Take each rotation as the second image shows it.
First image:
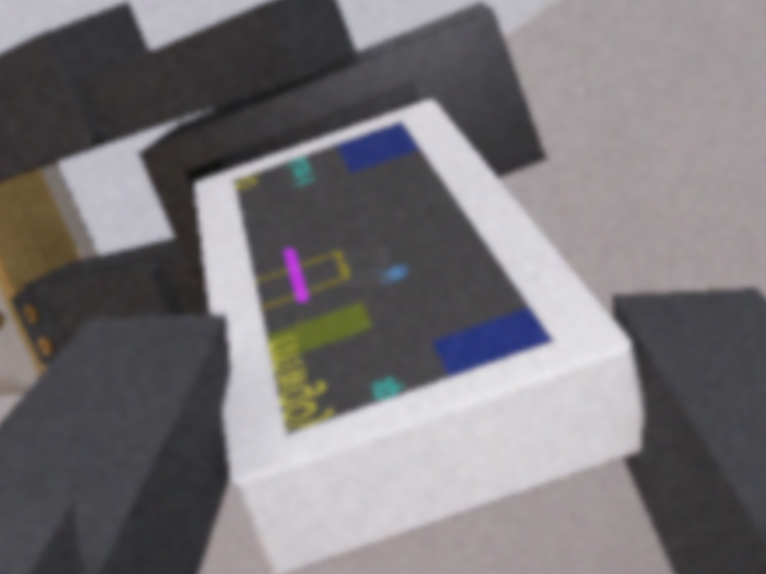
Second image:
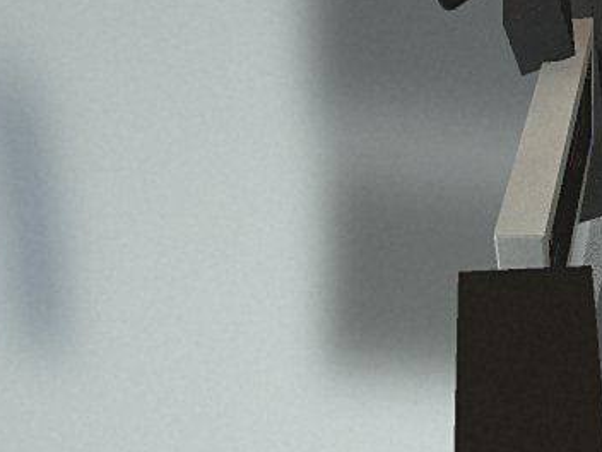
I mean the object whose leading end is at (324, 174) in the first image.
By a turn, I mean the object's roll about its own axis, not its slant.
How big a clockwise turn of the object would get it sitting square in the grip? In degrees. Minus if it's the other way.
-14.3
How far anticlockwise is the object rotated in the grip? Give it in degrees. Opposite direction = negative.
-14.3
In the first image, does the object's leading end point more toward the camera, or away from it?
Away
